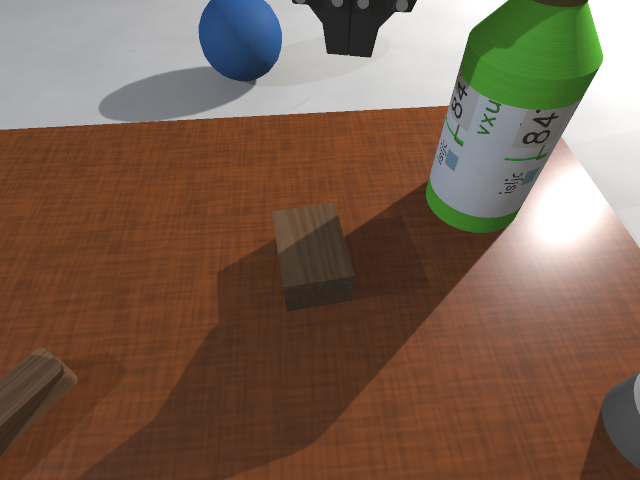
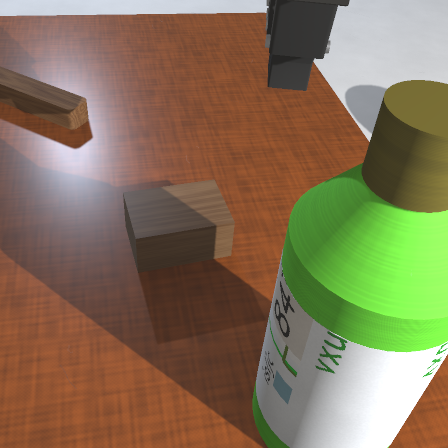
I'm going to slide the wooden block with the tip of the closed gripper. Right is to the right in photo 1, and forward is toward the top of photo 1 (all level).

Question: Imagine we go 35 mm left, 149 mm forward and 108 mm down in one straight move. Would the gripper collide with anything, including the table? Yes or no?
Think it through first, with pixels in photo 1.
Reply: Path of the gripper's tip: [351, 46] to [296, 83]
Height above the table: 114 mm to 6 mm
After 173 mm, the body of the gripper hits the ball at [231, 10].
Answer: Yes
